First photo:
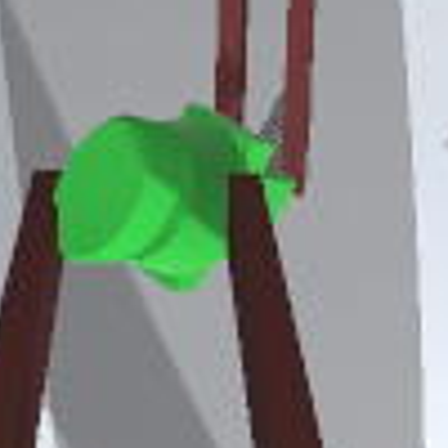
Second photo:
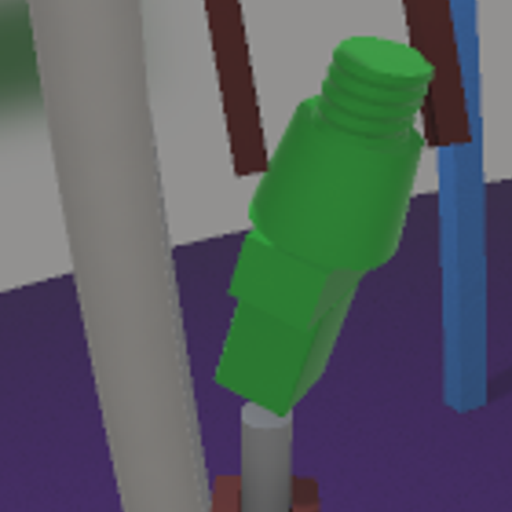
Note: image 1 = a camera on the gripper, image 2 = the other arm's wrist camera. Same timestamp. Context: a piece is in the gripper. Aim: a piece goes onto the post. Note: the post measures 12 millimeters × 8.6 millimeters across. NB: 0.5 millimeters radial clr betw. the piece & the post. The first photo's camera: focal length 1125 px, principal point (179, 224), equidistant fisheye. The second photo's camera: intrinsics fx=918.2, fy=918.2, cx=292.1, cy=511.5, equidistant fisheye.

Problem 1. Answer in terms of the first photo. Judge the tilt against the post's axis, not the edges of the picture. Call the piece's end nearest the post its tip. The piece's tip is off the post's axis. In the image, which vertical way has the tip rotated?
Down
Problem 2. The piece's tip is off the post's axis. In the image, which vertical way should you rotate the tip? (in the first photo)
Up
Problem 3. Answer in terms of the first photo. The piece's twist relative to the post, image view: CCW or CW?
CW
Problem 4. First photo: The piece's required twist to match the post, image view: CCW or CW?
CCW
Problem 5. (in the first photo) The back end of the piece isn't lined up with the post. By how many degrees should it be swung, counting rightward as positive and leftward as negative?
+15°
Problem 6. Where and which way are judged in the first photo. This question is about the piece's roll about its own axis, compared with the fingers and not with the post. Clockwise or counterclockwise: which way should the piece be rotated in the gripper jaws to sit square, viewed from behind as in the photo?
Counterclockwise
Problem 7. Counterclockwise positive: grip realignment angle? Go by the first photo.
+30°
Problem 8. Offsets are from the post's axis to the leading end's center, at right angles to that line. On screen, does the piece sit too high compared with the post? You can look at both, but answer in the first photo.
Yes
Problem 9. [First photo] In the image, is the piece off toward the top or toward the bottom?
Top
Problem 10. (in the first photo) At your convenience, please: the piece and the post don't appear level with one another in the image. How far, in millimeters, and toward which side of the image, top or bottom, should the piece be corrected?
Toward the bottom, 3.7 mm
